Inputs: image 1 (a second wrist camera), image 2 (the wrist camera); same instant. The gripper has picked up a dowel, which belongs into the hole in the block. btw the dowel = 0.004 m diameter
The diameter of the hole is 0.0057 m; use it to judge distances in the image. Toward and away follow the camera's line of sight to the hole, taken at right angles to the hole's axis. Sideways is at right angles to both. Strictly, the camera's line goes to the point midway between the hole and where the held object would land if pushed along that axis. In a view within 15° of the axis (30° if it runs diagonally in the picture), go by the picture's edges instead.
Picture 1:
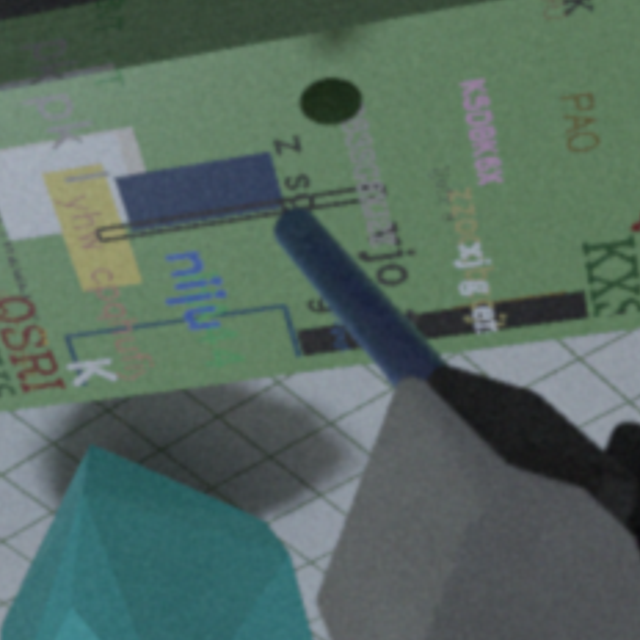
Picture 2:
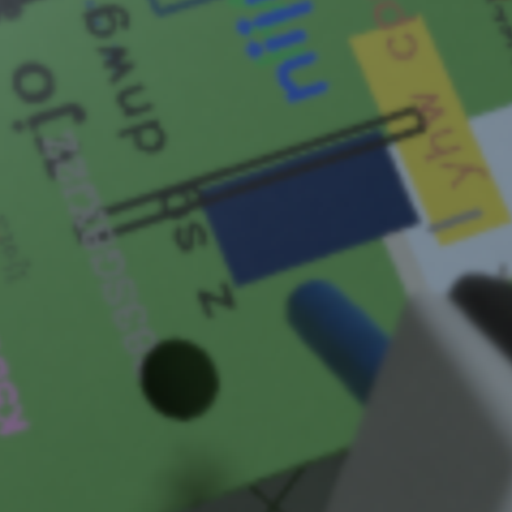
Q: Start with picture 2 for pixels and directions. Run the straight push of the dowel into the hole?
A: Not yet. Swing the dowel's rear end 17 deg up in the image and 21 deg farther from the camera, pivoting on its leading end. Move the dowel 4 mm closer to the camera. Then guide it straight in.
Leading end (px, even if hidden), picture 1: (294, 227)
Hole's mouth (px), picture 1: (331, 101)
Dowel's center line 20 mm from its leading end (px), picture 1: (365, 310)
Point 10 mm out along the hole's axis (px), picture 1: (337, 172)
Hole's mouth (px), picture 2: (179, 379)
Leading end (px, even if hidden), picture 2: (315, 309)
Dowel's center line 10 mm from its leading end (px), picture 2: (350, 344)
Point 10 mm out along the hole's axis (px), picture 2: (230, 352)
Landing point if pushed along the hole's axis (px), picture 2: (227, 355)
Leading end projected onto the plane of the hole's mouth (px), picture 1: (288, 112)
